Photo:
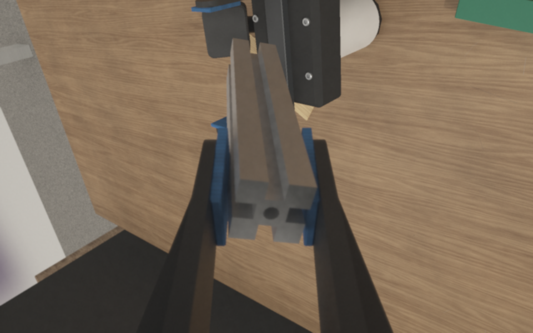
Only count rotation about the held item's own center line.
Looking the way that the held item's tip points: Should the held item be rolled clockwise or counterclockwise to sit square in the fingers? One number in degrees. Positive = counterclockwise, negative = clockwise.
+11
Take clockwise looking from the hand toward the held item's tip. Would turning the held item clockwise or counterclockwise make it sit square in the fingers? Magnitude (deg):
counterclockwise, 11°
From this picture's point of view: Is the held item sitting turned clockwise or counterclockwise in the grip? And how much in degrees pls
clockwise, 11°
